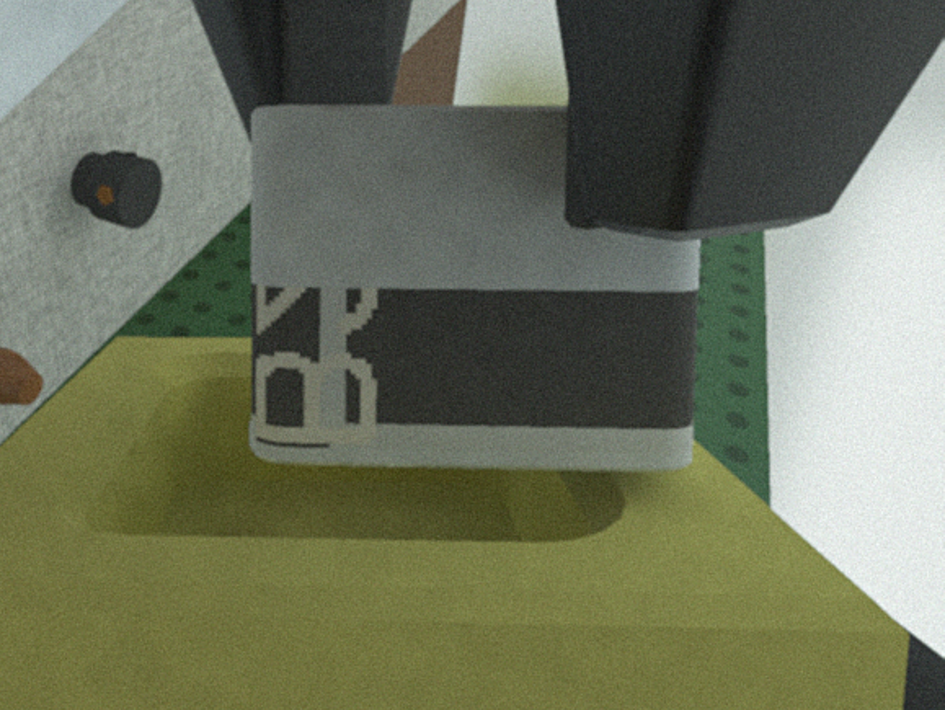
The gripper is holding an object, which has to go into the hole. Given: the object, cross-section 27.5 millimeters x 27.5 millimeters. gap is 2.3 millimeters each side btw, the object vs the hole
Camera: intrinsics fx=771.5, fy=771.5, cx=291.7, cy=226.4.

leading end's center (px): [440, 403]
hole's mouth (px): [333, 418]
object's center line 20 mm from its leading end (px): [445, 146]
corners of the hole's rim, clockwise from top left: [176, 357], [499, 358], [613, 525], [62, 516]
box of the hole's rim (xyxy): [62, 357, 613, 525]
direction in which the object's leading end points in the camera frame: [0.00, 1.00, 0.06]
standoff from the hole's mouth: 1.2 mm
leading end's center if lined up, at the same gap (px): [333, 403]
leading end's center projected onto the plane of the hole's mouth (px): [440, 419]
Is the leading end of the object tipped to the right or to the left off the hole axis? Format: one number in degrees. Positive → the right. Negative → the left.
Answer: -1
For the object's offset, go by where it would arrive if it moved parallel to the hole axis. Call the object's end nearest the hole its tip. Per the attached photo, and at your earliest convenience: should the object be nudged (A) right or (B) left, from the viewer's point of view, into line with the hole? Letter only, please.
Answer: B
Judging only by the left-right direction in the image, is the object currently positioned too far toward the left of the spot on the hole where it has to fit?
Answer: No
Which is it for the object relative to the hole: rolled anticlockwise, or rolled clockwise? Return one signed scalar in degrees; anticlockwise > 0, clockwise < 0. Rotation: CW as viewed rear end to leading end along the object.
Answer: +1
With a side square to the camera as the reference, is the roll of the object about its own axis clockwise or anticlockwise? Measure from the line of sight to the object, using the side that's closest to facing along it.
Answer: anticlockwise
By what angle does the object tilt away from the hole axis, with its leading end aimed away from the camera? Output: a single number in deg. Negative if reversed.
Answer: -4
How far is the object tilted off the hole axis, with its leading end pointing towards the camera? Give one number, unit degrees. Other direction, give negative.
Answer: +4
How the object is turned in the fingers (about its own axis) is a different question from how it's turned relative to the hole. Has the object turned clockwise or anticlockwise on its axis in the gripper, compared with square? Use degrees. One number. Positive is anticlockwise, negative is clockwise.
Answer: -27
